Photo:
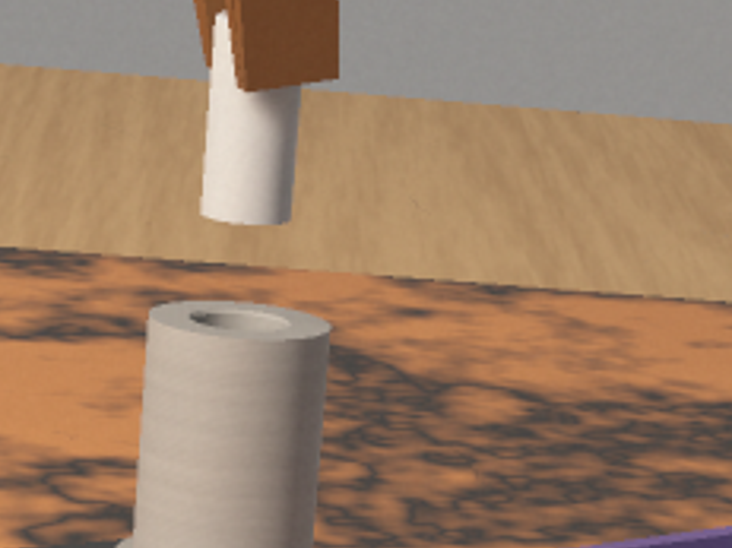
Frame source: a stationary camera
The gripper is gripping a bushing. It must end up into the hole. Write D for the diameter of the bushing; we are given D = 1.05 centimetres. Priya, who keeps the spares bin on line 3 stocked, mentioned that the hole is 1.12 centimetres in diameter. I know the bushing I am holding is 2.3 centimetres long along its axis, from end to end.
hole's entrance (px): [239, 319]
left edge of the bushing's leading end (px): [200, 212]
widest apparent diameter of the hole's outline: 95 px
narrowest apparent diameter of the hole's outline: 19 px
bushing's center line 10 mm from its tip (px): [252, 130]
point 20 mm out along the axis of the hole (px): [252, 149]
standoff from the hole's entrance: 12.2 mm
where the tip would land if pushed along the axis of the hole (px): [238, 320]
